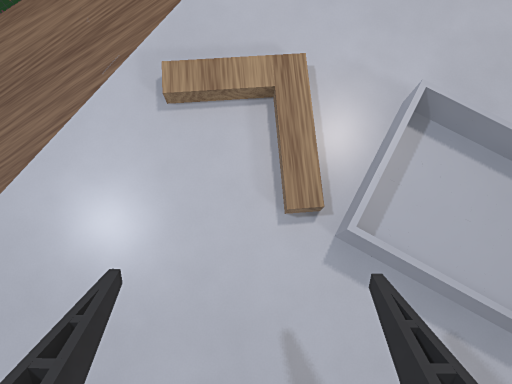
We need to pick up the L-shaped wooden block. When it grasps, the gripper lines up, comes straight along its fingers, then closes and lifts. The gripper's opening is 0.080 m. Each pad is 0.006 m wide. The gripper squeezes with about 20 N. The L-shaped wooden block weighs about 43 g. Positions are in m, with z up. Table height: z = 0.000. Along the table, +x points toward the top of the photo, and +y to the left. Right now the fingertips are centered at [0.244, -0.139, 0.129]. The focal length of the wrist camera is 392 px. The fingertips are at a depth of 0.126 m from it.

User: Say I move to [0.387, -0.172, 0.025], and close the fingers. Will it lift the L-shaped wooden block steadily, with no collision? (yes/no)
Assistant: no

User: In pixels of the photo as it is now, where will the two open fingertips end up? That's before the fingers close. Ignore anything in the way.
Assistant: [236, 59] and [356, 62]

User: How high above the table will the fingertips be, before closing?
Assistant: 0.025 m

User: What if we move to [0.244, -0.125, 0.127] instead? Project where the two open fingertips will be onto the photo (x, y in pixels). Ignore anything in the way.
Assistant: [77, 276] and [323, 280]

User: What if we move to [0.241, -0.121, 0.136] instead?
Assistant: [53, 285] and [318, 289]

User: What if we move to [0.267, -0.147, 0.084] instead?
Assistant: [173, 224] and [352, 228]

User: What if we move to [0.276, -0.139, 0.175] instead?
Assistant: [68, 126] and [422, 135]
